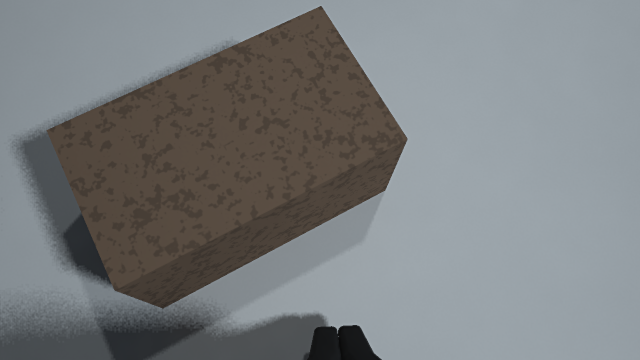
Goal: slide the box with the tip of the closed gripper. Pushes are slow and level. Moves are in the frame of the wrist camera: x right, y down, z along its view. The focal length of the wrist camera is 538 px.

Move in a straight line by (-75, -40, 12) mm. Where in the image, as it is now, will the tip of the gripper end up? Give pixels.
(101, 206)

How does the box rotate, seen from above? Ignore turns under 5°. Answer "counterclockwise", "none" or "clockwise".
clockwise
